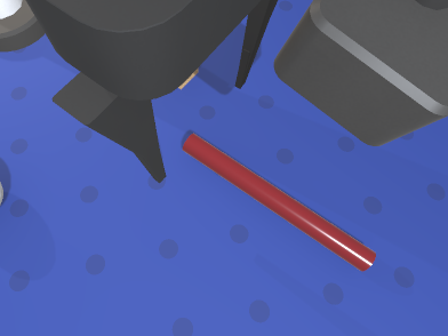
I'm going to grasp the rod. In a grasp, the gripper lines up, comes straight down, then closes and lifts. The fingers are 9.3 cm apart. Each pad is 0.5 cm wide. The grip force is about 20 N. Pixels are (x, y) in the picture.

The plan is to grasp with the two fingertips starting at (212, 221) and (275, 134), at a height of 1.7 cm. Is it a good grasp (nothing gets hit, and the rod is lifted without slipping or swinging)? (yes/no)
no
